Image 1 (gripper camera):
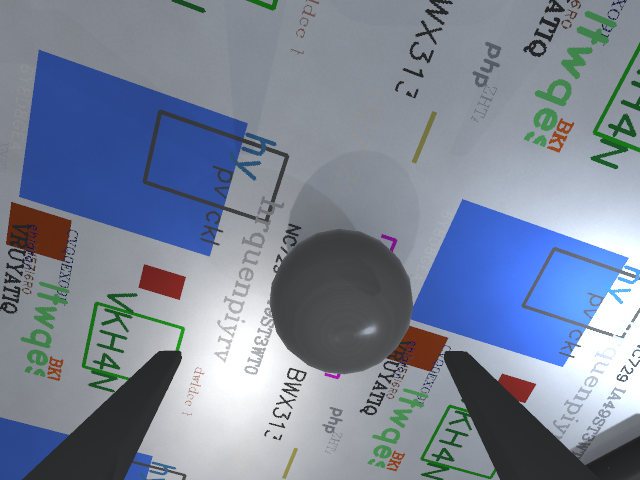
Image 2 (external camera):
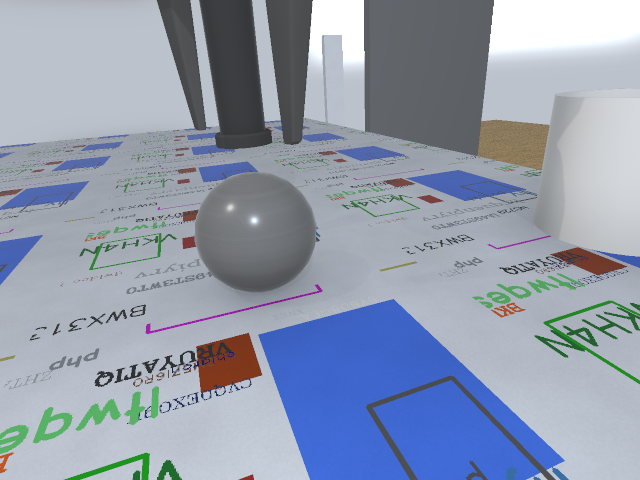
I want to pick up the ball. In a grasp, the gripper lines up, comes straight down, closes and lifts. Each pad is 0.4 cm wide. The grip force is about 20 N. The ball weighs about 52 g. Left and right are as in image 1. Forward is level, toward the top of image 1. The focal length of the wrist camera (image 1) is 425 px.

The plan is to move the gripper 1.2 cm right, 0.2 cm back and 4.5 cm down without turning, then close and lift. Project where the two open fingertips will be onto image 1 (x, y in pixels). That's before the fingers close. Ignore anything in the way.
(247, 296) and (441, 296)

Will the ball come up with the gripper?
Yes.
